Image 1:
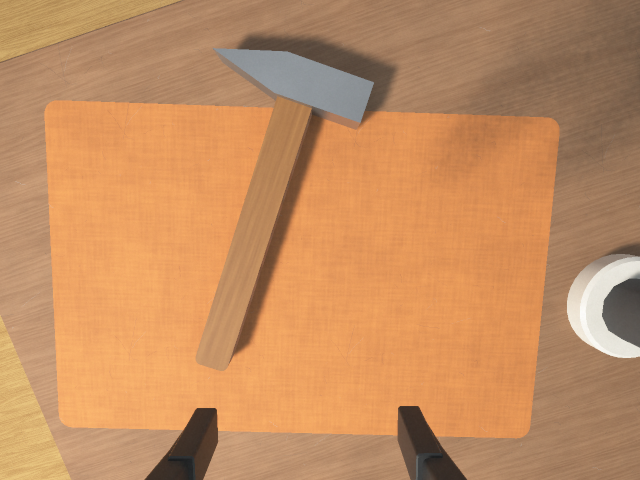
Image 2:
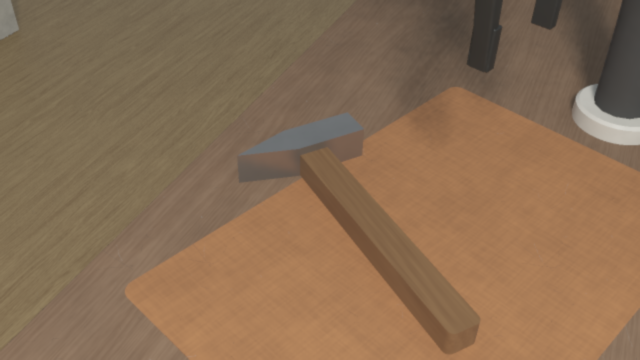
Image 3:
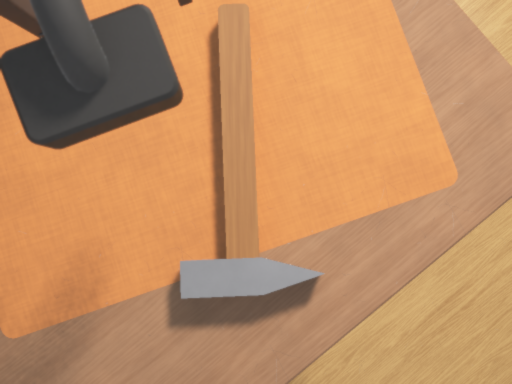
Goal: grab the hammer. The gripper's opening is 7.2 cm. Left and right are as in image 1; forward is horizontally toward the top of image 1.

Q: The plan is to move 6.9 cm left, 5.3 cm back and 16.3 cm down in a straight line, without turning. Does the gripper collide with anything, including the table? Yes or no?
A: No
